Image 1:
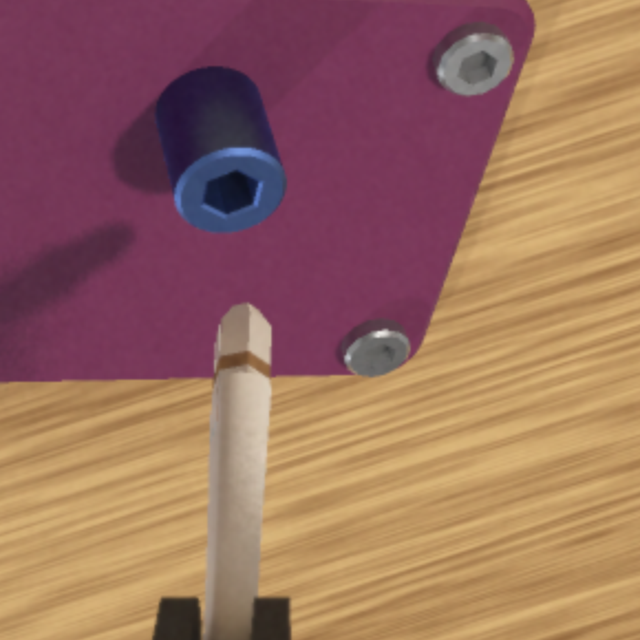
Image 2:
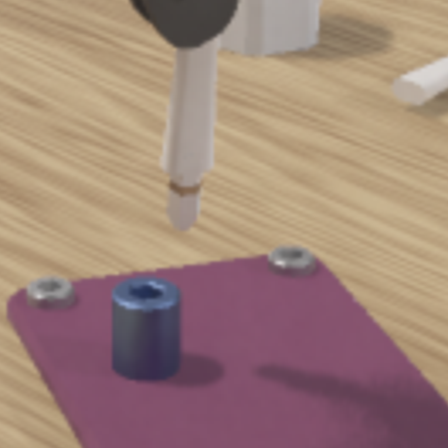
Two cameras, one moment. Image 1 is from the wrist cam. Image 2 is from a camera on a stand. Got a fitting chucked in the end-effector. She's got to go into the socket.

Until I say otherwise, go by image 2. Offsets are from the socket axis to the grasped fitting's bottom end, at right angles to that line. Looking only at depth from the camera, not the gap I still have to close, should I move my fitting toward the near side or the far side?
Toward the near side.

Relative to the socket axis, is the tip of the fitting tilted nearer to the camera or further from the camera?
further

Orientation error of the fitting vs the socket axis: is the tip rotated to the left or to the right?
left

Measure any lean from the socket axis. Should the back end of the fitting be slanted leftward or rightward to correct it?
It should be slanted leftward.
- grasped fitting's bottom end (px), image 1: [244, 313]
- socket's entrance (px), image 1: [232, 194]
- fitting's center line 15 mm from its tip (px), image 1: [237, 466]
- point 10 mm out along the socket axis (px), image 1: [257, 287]
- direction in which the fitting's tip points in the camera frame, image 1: [0.00, -0.65, 0.76]
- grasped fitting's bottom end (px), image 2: [182, 225]
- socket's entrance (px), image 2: [146, 290]
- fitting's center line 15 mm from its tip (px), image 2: [190, 125]
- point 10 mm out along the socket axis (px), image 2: [147, 216]
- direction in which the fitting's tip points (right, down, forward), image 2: [-0.03, 0.84, 0.55]
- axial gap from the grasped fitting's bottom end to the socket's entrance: 8.0 mm
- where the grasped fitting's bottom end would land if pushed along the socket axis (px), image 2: [181, 285]
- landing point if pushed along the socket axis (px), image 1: [225, 239]

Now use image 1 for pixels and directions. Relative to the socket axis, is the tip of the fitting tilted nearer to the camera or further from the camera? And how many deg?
6° further

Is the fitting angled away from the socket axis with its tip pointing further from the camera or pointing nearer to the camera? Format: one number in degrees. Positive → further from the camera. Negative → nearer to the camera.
6
